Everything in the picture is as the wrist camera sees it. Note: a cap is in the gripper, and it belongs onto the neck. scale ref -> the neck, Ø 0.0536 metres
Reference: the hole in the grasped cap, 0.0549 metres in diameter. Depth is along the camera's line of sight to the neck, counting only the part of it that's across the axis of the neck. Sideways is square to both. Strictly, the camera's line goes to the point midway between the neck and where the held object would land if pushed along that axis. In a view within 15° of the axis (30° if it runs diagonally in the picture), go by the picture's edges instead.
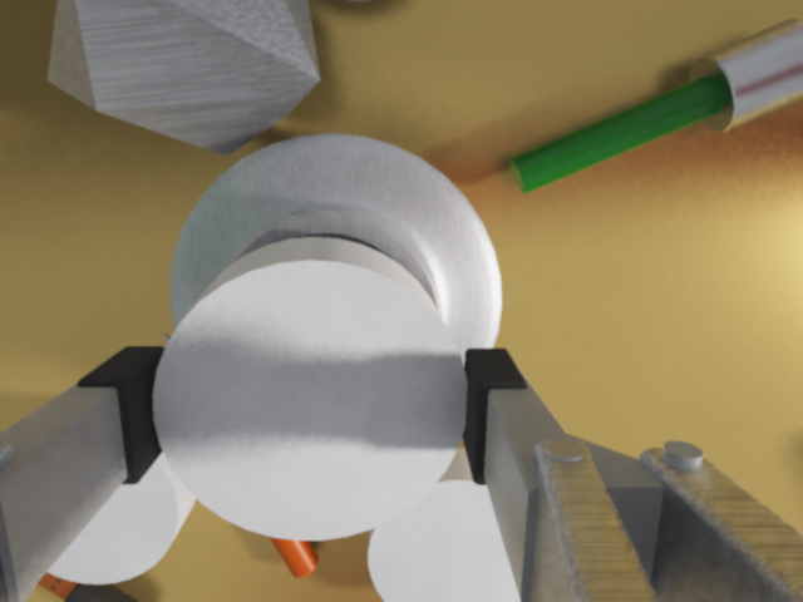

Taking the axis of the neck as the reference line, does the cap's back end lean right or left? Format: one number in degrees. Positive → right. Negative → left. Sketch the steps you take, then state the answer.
Leading end at [318, 365]
20 mm back along its center line: [316, 407]
If it were straight, that would be at [305, 402]
The difference has a component of 11.5 px right
At about 5.14 px/mm, that's 11.5 / 5.14 = 2.2 mm
Its back end leans asin(2.2 / 20) = 6° that way, so its leading end points left
Answer: 6

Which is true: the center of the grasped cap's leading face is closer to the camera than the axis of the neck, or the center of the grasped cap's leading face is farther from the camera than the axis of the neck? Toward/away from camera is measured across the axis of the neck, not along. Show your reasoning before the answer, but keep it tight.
Leading end at [318, 365], neck at [328, 327]
Gap along the axis ≈ 3.5 mm
Pushed straight on, it lands at [320, 360]
Its miss has a component of 33.3 px farther from the camera
Scale that way ≈ 4.06 px/mm
Offset = 33.3 / 4.06 = 8.2 mm
Answer: farther

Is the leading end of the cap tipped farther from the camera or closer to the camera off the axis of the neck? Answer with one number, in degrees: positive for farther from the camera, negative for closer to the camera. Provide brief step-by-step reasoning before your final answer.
Leading end at [318, 365]
20 mm back along its center line: [316, 407]
If it were straight, that would be at [305, 402]
The difference has a component of 1.4 px farther from the camera
At about 4.72 px/mm, that's 1.4 / 4.72 = 0.3 mm
Its back end leans asin(0.3 / 20) = 1° that way, so its leading end points closer to the camera
Answer: -1
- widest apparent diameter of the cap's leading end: 264 px
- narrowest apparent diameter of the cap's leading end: 240 px
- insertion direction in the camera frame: [-0.01, -0.25, 0.97]
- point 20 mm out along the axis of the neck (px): [317, 357]
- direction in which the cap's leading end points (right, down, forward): [-0.11, -0.30, 0.95]
